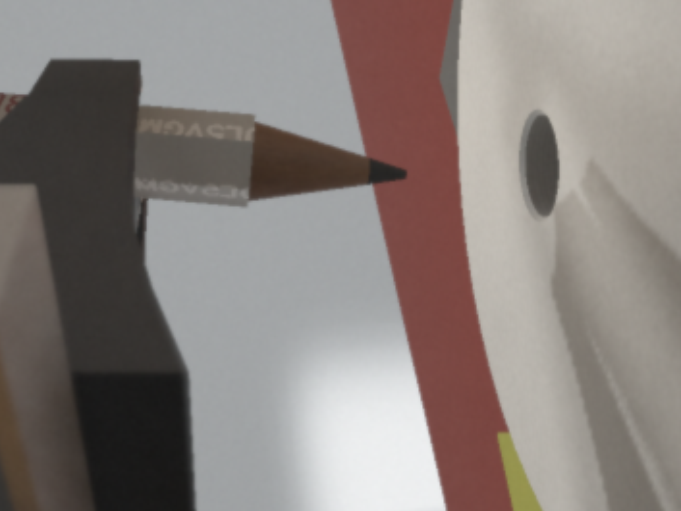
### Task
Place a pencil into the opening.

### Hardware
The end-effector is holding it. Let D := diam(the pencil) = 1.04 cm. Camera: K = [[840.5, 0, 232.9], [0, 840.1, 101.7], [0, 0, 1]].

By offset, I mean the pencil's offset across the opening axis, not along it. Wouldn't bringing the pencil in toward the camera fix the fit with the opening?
No

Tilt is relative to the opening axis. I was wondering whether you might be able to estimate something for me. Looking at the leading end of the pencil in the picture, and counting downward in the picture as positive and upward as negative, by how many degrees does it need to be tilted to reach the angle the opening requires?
-5°

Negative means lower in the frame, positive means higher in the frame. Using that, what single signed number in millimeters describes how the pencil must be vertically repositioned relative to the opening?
+1 mm
